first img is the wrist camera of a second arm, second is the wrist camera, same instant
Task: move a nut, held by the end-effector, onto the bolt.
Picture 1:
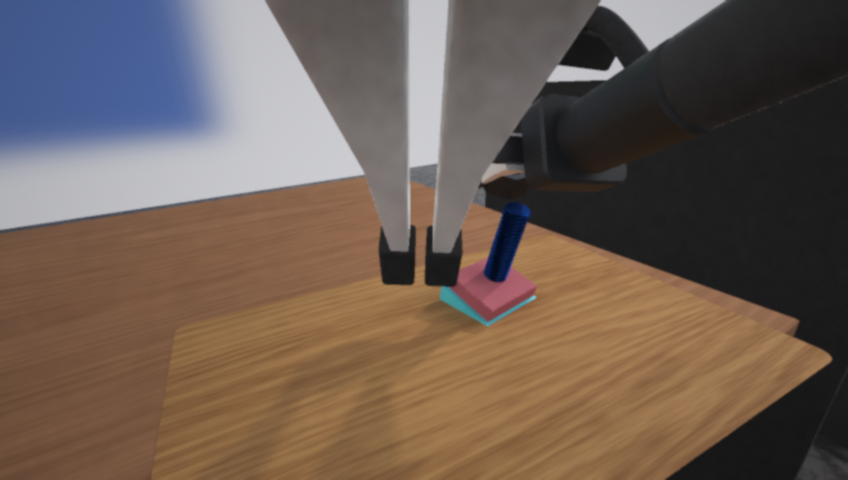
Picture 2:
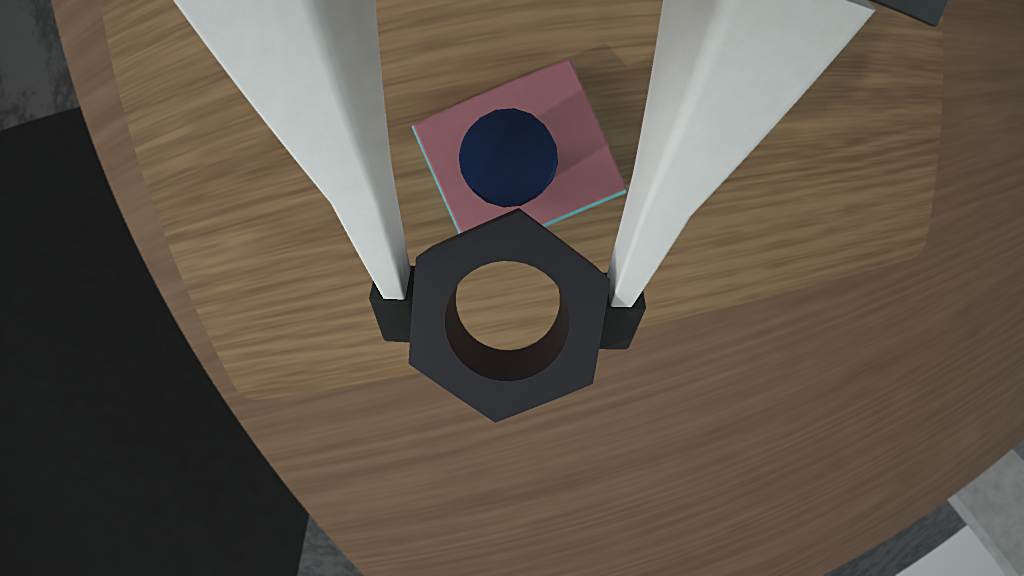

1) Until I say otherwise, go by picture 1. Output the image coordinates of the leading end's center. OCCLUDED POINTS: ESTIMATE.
(501, 188)

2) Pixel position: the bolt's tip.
(517, 208)

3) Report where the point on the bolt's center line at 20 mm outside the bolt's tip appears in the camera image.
(524, 187)

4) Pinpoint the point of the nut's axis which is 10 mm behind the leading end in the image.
(504, 178)

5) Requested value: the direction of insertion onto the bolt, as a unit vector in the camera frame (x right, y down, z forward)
[-0.16, 0.81, 0.57]

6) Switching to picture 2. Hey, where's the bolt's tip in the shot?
(508, 157)

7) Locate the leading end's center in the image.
(507, 300)

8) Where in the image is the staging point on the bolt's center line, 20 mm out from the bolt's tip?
(507, 150)

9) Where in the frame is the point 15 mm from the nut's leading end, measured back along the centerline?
(507, 316)

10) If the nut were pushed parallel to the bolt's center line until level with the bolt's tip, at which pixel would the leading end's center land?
(507, 299)

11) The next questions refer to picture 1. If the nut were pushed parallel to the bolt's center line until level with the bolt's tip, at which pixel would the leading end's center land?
(501, 189)

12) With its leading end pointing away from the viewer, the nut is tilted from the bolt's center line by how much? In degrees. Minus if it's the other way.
0

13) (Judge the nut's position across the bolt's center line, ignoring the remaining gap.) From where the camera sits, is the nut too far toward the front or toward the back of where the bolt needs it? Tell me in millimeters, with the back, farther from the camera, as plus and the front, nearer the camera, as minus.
+28.0 mm

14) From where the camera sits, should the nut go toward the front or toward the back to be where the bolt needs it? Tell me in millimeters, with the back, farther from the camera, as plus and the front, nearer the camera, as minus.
-28.0 mm
